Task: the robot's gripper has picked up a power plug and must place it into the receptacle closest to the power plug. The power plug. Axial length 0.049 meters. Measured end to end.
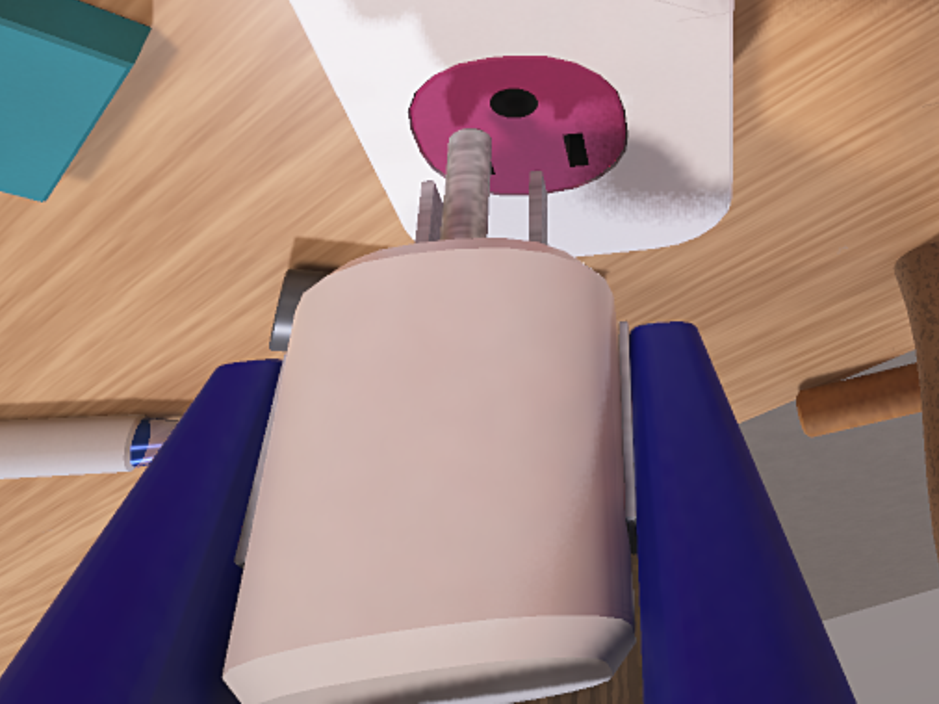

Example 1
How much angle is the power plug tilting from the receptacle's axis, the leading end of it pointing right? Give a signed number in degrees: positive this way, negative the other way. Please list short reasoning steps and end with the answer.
Leading end at (479, 164)
30 mm back along its center line: (463, 438)
If it were straight, that would be at (453, 434)
The difference has a component of 10.2 px right
At about 10.99 px/mm, that's 10.2 / 10.99 = 0.9 mm
Its back end leans asin(0.9 / 30) = 2° that way, so its leading end points left
Answer: -2
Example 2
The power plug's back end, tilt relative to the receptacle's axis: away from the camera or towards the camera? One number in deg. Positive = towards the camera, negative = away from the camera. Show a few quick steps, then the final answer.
Leading end at (479, 164)
30 mm back along its center line: (463, 438)
If it were straight, that would be at (453, 434)
The difference has a component of 5.7 px away from the camera
At about 3.94 px/mm, that's 5.7 / 3.94 = 1.4 mm
Its back end leans asin(1.4 / 30) = 3° that way, so its leading end points towards the camera
Answer: -3
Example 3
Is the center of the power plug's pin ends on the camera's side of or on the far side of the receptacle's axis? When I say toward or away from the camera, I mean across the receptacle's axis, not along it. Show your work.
Leading end at (479, 164), receptacle at (521, 131)
Gap along the axis ≈ 7.9 mm
Pushed straight in, it lands at (484, 112)
Its miss has a component of 18.3 px towards the camera
Scale that way ≈ 4.86 px/mm
Offset = 18.3 / 4.86 = 3.8 mm
Answer: camera's side
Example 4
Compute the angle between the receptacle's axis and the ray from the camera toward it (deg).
53 degrees
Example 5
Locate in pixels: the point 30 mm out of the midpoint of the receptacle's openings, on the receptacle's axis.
(508, 365)
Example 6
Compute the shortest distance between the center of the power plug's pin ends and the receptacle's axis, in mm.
6.1 mm
